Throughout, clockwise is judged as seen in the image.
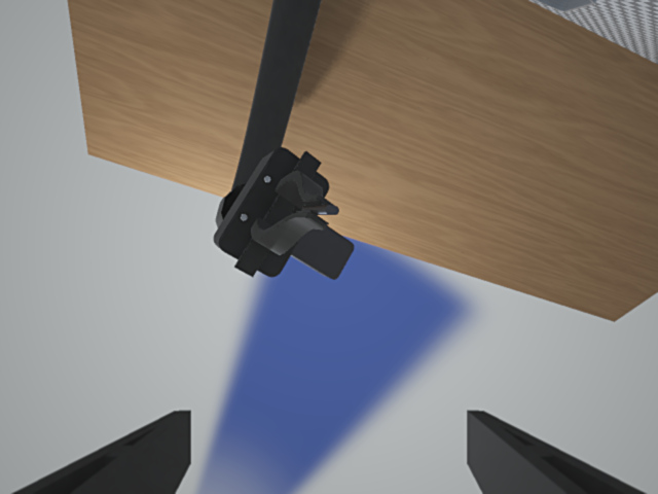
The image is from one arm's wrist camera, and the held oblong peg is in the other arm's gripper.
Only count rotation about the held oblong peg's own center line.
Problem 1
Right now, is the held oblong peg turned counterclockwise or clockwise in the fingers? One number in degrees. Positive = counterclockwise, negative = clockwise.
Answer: 27
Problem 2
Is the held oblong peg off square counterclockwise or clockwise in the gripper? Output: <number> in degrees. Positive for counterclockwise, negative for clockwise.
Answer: 27
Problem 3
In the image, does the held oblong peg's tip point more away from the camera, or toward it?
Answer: toward
